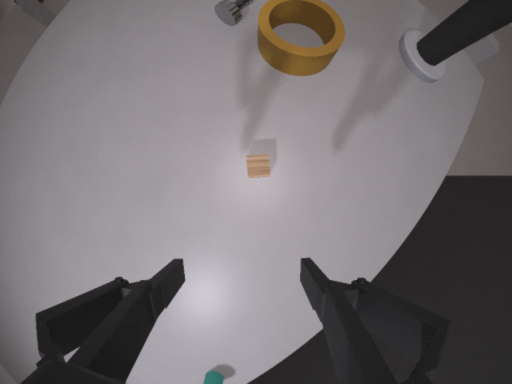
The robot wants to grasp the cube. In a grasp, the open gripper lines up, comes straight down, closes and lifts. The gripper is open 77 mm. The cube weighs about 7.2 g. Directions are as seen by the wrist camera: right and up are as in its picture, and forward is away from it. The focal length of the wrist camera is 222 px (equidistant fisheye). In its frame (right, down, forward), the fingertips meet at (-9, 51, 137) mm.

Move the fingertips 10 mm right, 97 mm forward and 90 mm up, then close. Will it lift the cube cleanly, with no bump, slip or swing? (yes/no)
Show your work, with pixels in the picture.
Open fingertips: (220, 156) and (292, 155)
Their height above the table: 13 mm
Way in: clear.
The fingers overlap it by 10 mm from their tips.
Width at the pads: 23 mm
Once gripped, the pads press on it head-on.
Weight: about 7.2 g
Center of mass: (258, 166), 9 mm horizontally from the middle of where it's gripped
The pads can hold that.
Answer: yes
